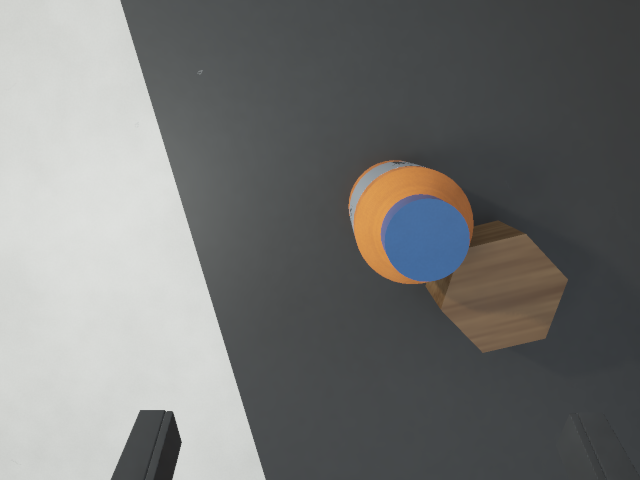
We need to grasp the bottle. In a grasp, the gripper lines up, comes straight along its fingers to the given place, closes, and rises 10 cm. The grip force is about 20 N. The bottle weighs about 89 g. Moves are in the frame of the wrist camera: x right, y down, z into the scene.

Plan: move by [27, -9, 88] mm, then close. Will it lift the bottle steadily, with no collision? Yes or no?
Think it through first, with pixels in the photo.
Open fingertips: [296, 331] and [528, 332]
Their height above the table: 51 mm
Way in: clear.
Between the pads: nothing. They close 21 mm to the side of it.
Answer: No

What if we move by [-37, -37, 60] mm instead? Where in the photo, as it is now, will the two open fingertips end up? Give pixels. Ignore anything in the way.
[122, 269] and [386, 269]

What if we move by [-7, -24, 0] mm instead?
[150, 331] and [533, 333]

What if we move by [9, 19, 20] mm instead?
[226, 464] and [559, 467]
